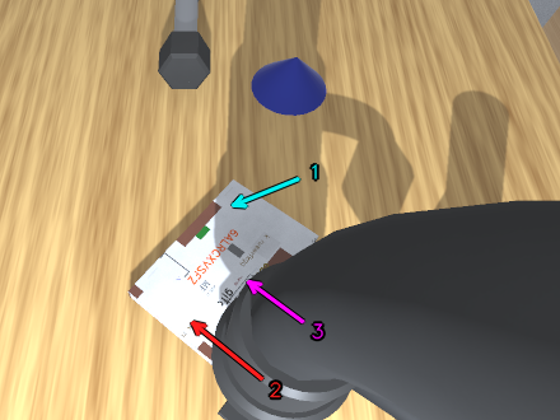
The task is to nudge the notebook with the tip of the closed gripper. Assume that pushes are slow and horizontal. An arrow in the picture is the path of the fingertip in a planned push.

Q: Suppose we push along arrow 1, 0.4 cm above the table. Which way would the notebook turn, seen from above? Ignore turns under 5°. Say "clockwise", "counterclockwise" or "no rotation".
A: counterclockwise
